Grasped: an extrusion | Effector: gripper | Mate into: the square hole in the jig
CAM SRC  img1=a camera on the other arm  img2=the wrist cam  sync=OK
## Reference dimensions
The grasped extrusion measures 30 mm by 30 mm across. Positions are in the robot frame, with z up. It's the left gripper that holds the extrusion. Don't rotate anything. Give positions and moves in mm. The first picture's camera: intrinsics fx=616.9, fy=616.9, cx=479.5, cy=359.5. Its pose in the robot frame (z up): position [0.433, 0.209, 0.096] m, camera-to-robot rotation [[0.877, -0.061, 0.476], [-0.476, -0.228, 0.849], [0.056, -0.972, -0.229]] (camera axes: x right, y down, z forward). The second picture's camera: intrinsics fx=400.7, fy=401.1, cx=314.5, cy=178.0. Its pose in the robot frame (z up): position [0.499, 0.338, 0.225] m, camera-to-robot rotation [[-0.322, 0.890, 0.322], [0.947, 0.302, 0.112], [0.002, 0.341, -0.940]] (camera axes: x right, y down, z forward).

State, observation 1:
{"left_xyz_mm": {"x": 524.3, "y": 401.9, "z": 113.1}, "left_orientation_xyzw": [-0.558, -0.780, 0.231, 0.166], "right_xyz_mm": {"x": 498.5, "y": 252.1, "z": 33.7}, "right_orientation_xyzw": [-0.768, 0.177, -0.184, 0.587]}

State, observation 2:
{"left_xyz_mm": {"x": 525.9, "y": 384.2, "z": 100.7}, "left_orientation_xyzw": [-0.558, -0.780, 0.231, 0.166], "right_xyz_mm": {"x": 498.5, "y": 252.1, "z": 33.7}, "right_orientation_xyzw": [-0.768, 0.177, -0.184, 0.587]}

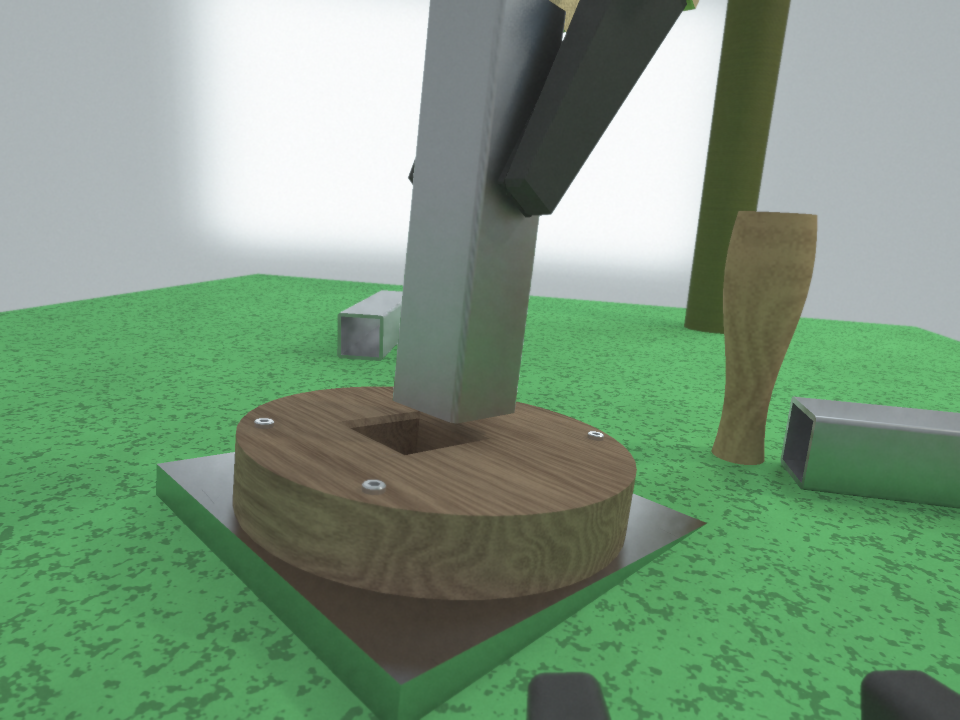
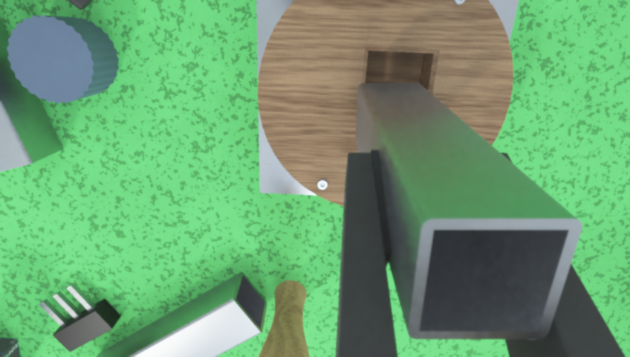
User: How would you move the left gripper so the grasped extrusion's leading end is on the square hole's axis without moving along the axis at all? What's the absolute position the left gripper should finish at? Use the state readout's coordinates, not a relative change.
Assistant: {"x": 512.8, "y": 385.3, "z": 101.7}

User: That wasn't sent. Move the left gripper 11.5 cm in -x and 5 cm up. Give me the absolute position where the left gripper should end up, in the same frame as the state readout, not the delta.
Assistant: {"x": 410.9, "y": 384.2, "z": 150.7}
